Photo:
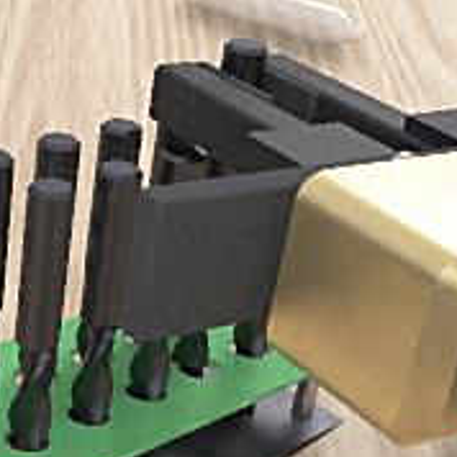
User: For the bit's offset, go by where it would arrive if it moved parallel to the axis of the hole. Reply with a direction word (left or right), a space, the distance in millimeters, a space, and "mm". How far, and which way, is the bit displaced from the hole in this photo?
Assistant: left 3 mm
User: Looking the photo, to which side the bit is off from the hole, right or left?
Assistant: Left
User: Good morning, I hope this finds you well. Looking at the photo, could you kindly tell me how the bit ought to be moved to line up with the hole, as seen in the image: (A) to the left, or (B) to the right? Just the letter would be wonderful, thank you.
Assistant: B
